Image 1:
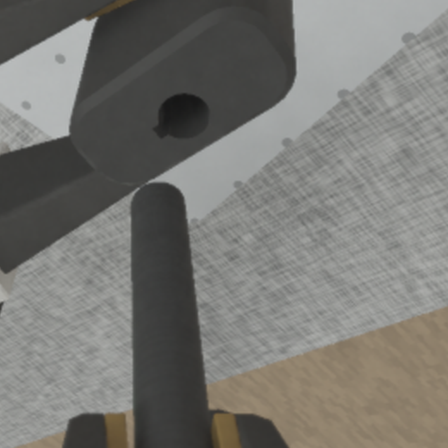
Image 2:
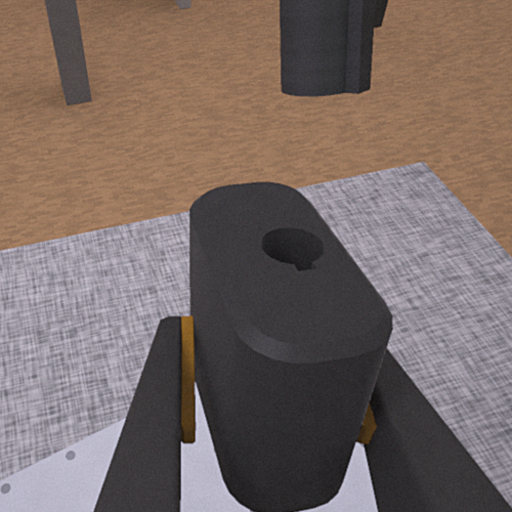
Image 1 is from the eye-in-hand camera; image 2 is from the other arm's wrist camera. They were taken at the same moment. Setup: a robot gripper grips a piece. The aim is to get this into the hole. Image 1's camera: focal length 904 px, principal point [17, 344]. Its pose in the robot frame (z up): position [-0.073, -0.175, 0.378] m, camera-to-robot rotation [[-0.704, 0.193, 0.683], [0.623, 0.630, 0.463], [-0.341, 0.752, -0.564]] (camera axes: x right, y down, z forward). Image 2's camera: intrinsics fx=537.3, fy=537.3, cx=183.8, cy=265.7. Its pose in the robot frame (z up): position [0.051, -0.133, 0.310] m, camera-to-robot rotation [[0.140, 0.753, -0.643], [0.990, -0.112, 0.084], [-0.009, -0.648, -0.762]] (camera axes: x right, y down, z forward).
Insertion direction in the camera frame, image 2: [0.01, 0.79, 0.62]
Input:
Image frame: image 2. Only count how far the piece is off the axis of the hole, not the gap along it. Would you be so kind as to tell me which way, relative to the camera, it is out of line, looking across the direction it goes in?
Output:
Toward the camera
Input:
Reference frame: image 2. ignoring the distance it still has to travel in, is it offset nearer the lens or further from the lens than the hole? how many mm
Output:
nearer the lens, 2.8 mm
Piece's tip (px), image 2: [319, 87]
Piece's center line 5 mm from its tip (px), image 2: [320, 38]
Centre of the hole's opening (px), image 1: [183, 116]
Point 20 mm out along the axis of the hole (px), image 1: [176, 188]
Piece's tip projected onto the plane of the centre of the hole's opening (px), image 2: [294, 257]
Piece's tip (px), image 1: [157, 206]
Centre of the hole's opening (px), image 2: [292, 245]
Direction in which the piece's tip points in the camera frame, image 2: [0.11, 0.87, 0.48]
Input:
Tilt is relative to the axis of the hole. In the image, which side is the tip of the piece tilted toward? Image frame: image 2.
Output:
Right
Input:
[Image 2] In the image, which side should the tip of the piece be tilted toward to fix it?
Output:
Left
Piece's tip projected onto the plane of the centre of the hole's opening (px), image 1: [167, 122]
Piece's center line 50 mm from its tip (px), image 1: [172, 430]
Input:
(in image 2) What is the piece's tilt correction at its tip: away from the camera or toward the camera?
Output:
The tip needs 8° away from the camera.
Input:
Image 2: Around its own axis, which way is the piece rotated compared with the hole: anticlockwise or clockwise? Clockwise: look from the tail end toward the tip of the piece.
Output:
Anticlockwise
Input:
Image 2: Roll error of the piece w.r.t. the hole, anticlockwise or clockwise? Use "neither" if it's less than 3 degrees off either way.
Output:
Anticlockwise
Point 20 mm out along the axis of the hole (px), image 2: [312, 104]
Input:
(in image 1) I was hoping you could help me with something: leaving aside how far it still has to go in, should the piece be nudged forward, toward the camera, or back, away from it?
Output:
forward
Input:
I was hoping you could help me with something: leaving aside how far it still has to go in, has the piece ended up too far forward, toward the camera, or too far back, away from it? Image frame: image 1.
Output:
back
